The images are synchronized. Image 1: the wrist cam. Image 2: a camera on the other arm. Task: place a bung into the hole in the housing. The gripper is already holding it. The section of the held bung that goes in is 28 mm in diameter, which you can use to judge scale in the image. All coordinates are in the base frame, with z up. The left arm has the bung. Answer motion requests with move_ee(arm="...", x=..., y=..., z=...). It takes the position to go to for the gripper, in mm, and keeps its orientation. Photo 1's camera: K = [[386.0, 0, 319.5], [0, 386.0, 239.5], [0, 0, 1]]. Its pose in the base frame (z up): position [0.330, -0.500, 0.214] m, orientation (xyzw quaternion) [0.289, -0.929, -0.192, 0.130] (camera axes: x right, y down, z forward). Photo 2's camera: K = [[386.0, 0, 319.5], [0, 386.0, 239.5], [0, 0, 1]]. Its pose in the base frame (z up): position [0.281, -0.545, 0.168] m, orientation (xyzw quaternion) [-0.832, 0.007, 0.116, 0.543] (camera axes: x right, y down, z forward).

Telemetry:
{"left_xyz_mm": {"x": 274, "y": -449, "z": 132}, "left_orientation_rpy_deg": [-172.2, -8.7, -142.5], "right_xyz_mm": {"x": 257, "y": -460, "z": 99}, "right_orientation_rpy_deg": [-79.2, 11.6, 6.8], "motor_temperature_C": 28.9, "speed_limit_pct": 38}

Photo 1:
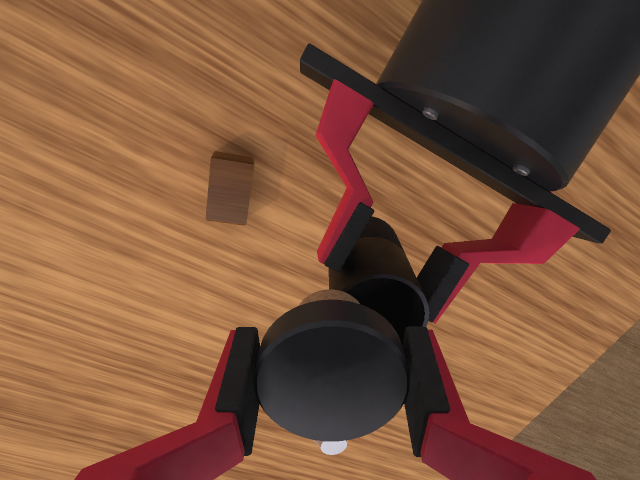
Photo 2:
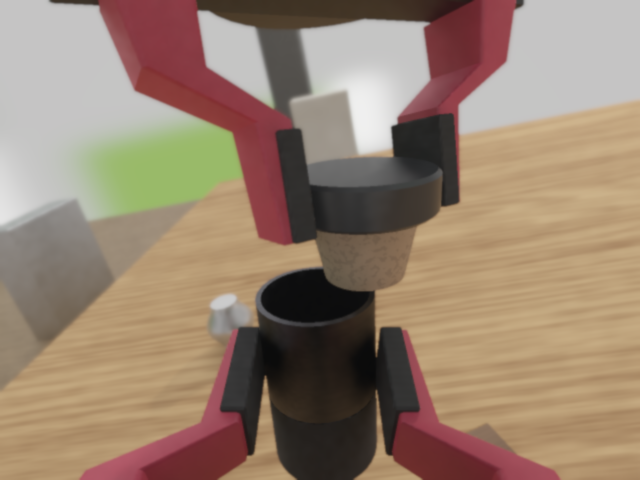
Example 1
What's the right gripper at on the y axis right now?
-460 mm
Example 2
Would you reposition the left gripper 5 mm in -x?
move_ee(arm="left", x=269, y=-449, z=132)
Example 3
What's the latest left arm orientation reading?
[-172.2, -8.7, -142.5]
